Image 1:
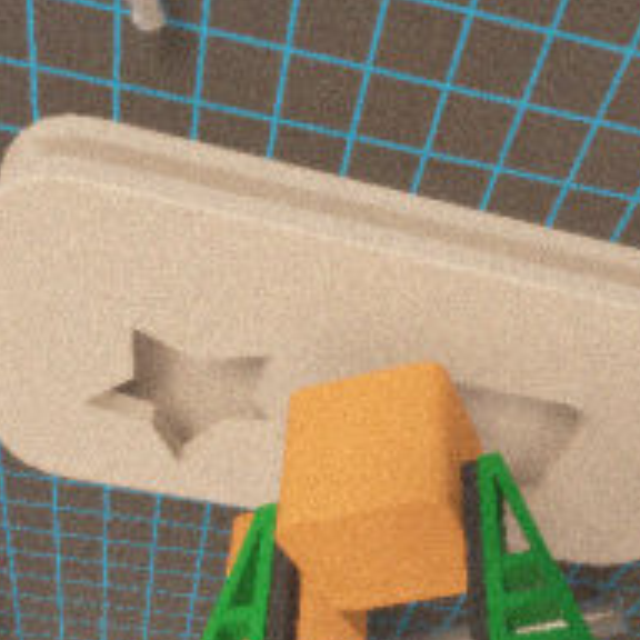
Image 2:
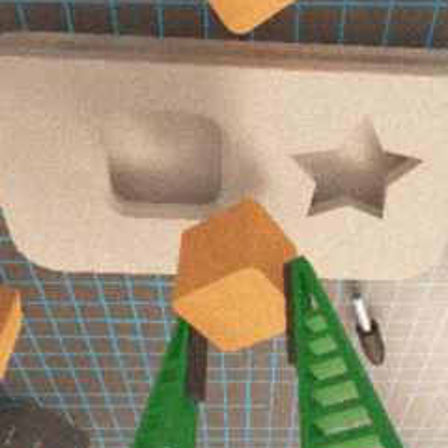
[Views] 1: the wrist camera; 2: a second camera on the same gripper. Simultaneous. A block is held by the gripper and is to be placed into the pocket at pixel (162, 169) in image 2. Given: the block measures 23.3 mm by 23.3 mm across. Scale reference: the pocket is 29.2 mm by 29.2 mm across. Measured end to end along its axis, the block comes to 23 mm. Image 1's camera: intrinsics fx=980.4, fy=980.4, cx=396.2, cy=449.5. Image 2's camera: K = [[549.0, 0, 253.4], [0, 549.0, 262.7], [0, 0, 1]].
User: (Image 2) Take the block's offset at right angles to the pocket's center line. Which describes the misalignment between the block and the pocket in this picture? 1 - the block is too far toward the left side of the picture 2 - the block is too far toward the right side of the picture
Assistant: 2
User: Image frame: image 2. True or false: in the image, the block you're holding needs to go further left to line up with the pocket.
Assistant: True
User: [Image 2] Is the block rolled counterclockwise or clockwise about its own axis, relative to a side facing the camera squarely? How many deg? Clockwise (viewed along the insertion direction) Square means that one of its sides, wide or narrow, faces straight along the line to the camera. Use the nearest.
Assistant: 34.5 deg counterclockwise
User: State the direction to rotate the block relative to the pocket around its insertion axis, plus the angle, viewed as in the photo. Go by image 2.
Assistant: clockwise, 35.5°
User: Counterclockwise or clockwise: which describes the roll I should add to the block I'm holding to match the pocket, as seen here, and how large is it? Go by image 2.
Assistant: Clockwise, 35.5°.
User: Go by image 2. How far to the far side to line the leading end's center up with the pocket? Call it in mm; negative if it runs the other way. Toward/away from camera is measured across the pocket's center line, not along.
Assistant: -13.5
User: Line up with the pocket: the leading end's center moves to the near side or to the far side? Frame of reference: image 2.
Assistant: Near side
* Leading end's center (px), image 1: [388, 425]
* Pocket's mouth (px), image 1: [478, 455]
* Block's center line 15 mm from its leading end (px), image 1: [386, 511]
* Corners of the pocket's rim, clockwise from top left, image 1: [420, 383], [595, 418], [526, 515], [371, 488]
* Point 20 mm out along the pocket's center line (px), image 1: [483, 557]
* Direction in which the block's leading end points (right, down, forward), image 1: [0.01, -0.79, 0.61]
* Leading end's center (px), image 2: [240, 244]
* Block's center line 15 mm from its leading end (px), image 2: [239, 288]
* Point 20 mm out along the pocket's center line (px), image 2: [153, 222]
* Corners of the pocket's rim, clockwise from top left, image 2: [93, 114], [222, 119], [221, 215], [111, 212]
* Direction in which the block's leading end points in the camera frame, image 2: [-0.01, -0.72, 0.70]
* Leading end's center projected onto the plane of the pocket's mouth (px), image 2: [240, 218]
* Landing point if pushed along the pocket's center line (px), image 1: [389, 373]
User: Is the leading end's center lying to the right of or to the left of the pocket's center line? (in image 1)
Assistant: Left
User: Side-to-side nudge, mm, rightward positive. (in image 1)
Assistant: 13.9 mm
